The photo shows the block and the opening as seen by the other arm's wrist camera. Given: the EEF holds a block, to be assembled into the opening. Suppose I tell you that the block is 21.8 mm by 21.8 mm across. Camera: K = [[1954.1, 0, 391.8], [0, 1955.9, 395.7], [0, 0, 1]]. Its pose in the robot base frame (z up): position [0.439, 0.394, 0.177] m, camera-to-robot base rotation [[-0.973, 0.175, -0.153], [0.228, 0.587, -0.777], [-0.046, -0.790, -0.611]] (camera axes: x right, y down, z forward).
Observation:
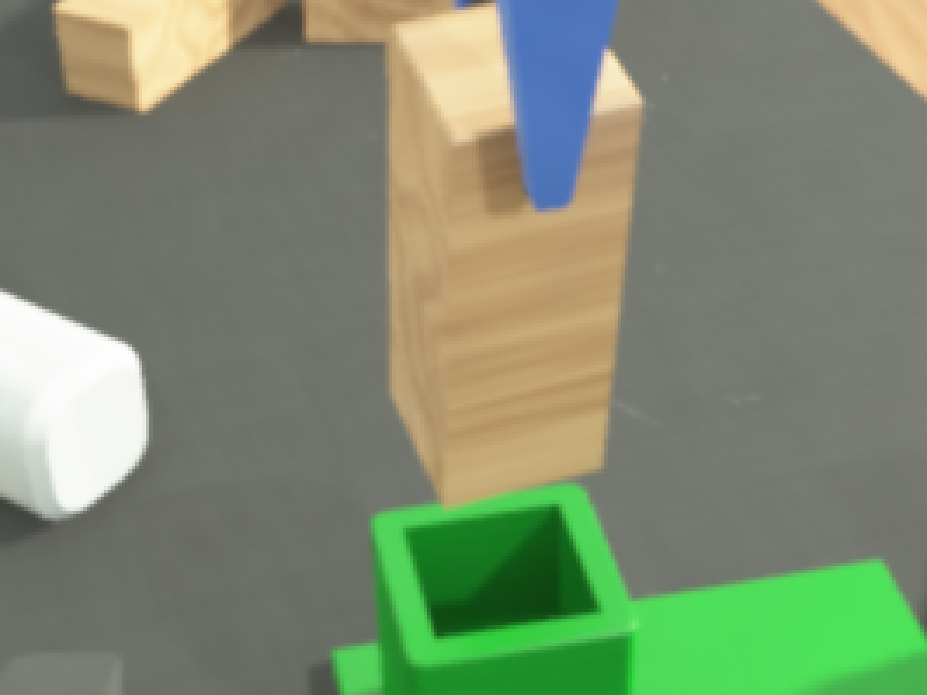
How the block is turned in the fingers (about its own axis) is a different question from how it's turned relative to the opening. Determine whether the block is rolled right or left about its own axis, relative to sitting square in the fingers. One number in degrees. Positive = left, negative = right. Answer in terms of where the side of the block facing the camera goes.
-8
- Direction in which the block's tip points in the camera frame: [0.01, 0.68, 0.73]
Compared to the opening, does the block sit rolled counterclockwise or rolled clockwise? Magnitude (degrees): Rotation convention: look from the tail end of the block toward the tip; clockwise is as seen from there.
Counterclockwise, 8 deg
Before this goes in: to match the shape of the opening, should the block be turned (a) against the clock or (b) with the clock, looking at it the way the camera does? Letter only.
b
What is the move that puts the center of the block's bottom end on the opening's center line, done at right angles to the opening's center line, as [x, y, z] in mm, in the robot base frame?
[1.0, 5.2, 0.0]
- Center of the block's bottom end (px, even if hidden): (494, 432)
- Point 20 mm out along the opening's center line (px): (497, 456)
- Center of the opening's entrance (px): (499, 568)
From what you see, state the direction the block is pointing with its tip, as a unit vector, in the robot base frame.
[0.00, -0.17, -0.99]
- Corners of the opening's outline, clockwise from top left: (401, 527), (559, 502), (602, 612), (434, 640)
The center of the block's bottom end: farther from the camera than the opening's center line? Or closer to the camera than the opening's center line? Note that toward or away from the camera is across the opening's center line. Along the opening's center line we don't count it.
Farther
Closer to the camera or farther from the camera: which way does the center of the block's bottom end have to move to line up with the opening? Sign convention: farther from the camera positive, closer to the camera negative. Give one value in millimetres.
-5.3
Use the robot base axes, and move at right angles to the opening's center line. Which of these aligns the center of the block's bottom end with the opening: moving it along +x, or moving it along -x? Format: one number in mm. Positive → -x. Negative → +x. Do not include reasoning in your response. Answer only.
-1.0
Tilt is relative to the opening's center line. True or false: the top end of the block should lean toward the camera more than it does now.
False
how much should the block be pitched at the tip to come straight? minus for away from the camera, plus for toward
+9°
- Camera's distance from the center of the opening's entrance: 27.0 cm
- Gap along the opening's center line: 19.8 mm
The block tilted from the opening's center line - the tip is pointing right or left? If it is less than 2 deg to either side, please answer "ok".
Left
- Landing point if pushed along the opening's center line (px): (496, 543)
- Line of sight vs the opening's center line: 47 deg
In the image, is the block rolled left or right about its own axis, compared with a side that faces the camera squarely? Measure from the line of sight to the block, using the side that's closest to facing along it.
Right
